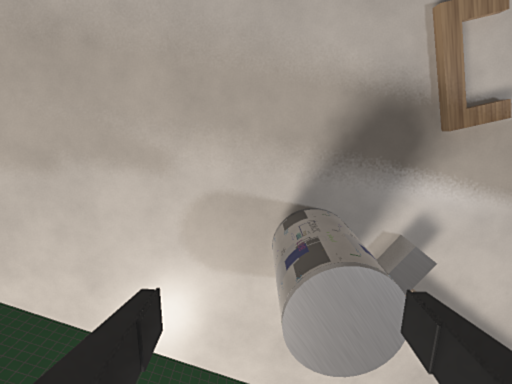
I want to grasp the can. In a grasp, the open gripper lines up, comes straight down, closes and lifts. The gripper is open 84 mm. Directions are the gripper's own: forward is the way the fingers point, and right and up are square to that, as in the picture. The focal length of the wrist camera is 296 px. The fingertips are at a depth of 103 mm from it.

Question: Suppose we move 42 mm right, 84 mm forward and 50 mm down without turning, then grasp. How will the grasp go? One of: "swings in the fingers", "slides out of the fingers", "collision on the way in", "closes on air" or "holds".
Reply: holds
